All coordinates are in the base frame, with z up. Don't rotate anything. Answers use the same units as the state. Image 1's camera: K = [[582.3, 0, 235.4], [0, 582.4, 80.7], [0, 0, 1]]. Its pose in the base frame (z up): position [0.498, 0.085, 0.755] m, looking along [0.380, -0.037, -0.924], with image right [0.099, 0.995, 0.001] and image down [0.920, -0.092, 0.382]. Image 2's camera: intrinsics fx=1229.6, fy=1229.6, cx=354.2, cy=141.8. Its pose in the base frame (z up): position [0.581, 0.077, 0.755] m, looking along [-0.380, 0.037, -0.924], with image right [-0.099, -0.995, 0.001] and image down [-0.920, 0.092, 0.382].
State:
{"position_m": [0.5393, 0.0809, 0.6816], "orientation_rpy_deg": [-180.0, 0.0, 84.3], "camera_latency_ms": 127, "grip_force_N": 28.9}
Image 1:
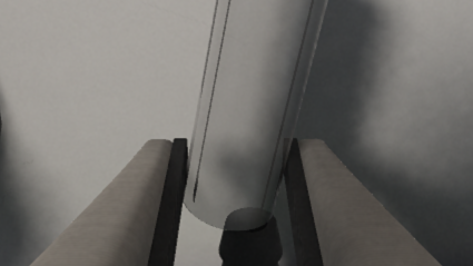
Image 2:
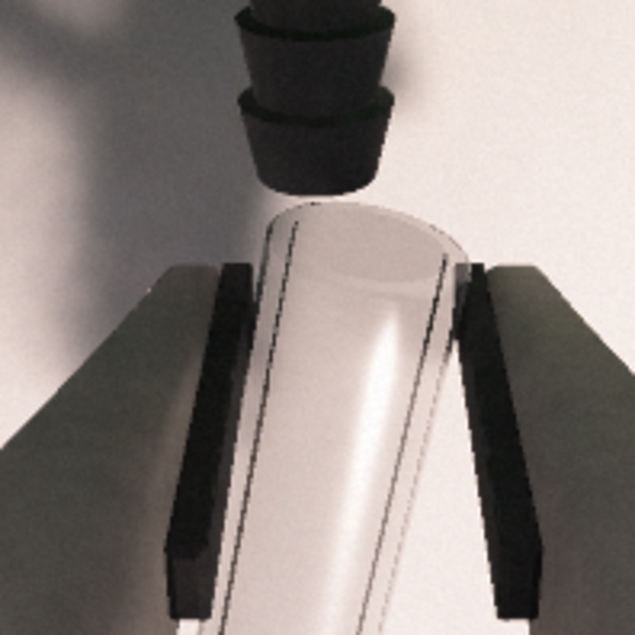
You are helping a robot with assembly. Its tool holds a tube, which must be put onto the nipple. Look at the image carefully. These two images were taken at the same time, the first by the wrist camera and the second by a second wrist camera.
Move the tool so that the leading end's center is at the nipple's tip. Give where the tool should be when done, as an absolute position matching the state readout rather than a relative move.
[0.5440, 0.0838, 0.6804]
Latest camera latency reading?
127 ms
